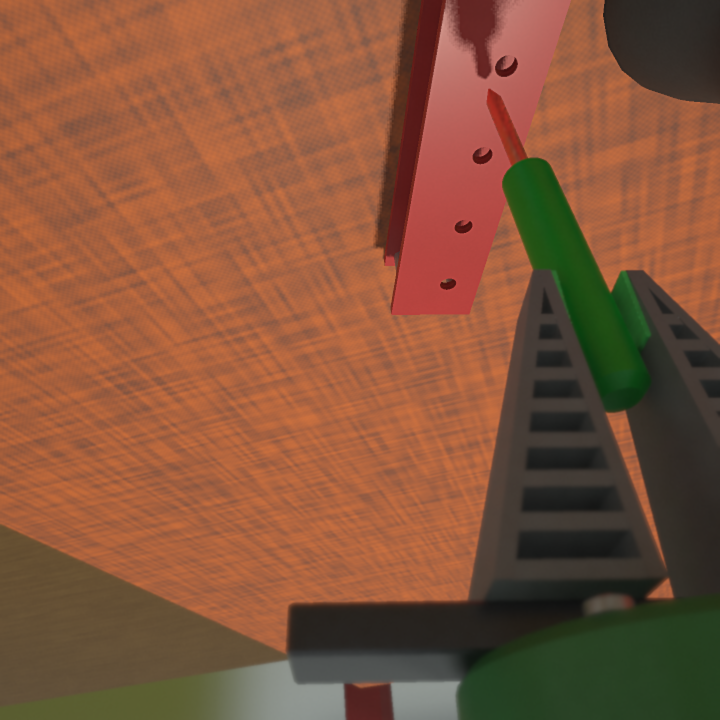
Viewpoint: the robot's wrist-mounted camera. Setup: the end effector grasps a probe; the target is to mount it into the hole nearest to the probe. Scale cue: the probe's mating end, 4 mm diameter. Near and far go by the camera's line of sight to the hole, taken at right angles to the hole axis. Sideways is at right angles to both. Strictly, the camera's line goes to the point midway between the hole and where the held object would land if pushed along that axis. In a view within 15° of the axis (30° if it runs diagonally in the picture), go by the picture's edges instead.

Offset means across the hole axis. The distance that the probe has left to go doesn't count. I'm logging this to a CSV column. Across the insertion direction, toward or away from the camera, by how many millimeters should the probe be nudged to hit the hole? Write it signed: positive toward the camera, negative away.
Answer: 1.5

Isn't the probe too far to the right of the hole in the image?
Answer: No

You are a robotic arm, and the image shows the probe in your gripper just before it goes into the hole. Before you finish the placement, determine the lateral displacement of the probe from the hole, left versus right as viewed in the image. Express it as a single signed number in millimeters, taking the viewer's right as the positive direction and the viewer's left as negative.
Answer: -5.9 mm

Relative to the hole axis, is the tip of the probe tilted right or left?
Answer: left

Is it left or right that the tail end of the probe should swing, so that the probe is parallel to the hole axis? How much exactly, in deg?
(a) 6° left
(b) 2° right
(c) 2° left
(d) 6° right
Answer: c

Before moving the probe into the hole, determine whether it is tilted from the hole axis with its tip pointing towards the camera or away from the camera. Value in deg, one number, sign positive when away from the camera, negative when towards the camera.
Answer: 1

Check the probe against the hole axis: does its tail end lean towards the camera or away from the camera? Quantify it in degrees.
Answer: 1° towards

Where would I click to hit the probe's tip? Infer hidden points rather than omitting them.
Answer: [489, 89]

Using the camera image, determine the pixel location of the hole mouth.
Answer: [506, 66]

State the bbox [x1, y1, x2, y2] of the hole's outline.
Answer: [495, 55, 517, 77]

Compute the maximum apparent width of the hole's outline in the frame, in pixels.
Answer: 25

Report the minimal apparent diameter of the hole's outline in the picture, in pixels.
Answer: 20

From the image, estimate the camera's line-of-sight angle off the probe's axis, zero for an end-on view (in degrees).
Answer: 33

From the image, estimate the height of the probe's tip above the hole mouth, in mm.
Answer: 3.5

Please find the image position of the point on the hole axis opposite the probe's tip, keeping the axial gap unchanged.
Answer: [509, 73]

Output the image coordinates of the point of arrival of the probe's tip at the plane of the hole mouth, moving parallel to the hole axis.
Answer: [486, 82]
